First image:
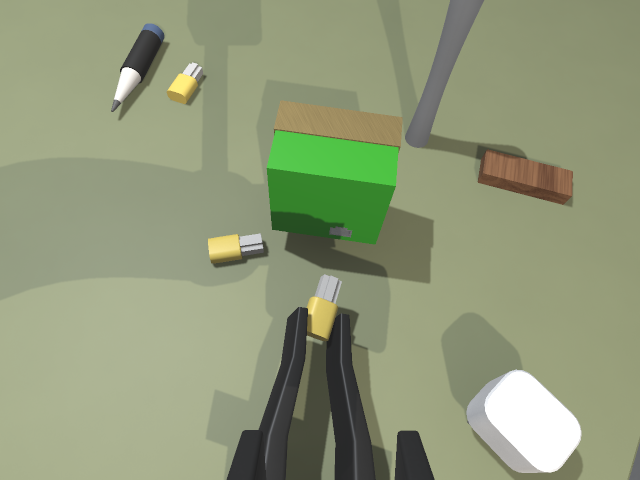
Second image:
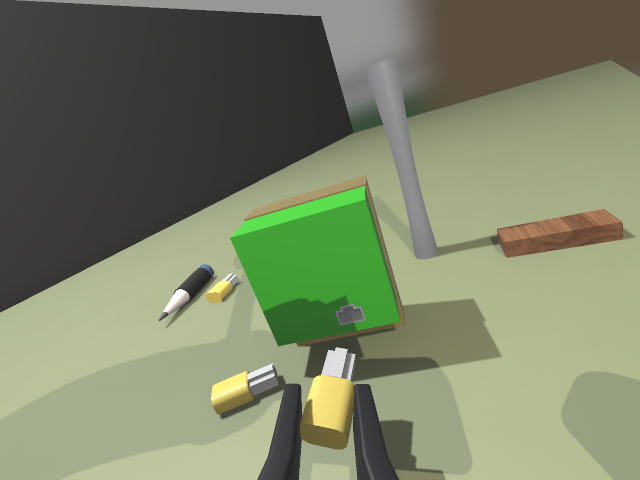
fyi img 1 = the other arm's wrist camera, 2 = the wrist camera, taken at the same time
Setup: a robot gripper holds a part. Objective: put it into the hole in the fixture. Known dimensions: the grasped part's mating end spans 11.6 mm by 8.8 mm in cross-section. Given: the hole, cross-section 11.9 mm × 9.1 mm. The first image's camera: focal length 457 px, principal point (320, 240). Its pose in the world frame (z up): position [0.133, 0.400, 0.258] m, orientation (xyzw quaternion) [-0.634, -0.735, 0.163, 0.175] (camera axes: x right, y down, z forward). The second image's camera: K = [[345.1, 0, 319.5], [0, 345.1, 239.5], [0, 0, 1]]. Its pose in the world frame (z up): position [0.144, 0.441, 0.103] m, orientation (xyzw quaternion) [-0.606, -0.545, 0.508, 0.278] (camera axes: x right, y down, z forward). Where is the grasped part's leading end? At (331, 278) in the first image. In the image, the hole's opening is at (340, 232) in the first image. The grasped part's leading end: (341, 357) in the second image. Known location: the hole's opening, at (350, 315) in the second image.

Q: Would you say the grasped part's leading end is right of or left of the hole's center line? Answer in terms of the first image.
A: left
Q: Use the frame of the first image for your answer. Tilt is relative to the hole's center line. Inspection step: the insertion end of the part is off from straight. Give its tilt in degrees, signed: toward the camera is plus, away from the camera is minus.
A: 4°
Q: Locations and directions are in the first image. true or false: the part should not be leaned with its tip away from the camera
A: false
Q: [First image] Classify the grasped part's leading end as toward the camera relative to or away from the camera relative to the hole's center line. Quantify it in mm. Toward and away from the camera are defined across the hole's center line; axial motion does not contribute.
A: toward, 3.0 mm
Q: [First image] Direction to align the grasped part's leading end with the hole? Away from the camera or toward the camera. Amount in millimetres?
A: away, 3.0 mm
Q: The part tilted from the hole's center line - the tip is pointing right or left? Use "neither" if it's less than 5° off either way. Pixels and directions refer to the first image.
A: right
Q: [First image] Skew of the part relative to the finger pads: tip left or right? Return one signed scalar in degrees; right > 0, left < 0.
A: 13
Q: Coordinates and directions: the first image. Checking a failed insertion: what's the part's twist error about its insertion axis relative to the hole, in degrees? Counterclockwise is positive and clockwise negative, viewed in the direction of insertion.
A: -18°
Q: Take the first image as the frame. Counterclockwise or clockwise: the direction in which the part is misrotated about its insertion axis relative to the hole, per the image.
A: clockwise
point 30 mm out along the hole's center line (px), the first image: (335, 275)
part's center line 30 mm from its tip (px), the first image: (316, 326)
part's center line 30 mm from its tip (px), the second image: (326, 421)
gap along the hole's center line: 33.9 mm
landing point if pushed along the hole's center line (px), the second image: (345, 311)
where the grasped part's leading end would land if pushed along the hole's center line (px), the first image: (337, 229)
